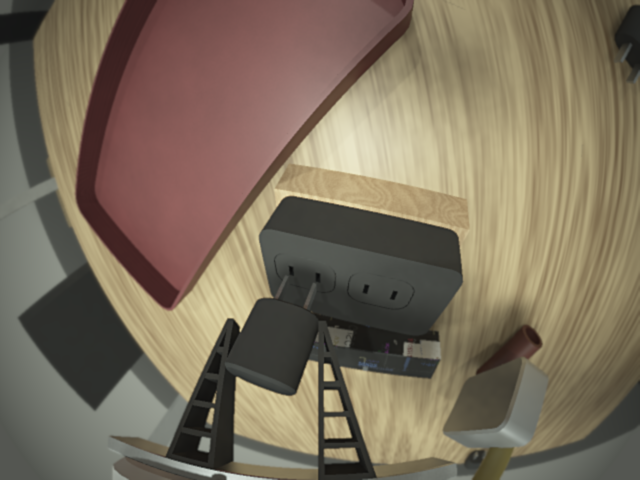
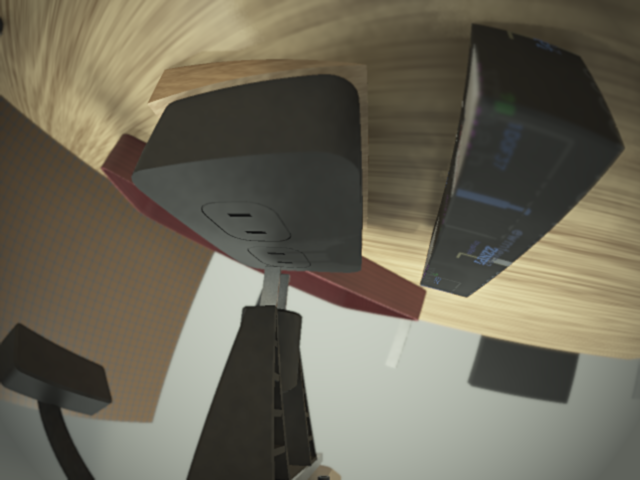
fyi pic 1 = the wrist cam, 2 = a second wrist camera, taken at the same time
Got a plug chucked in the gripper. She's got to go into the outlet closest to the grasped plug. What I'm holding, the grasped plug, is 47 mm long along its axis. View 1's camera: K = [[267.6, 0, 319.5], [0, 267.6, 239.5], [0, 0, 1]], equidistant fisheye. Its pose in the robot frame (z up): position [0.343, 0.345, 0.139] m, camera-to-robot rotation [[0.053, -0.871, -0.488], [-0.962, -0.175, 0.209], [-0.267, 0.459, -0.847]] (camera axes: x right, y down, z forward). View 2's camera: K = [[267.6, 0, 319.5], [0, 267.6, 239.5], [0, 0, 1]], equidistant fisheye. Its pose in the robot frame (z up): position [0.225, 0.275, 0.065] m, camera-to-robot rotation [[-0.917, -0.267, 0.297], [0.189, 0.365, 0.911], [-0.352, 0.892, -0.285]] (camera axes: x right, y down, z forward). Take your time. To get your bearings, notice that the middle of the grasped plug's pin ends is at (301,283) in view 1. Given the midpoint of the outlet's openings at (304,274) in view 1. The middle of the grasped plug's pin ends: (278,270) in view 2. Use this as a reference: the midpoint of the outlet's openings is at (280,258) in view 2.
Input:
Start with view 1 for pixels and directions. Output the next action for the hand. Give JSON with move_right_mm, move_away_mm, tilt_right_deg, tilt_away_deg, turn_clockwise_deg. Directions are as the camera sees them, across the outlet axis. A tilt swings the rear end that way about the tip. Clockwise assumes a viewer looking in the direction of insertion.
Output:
{"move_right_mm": -0.1, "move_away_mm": 0.3, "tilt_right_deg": 0, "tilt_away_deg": 0, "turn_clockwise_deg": 0}
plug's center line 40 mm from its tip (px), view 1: (266,365)
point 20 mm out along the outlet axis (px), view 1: (289,311)
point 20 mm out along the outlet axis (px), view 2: (274,306)
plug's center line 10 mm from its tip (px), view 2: (275,294)
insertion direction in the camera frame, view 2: [0.08, -0.94, 0.34]
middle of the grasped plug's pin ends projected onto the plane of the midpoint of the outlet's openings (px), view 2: (279,258)
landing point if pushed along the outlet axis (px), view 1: (304,274)
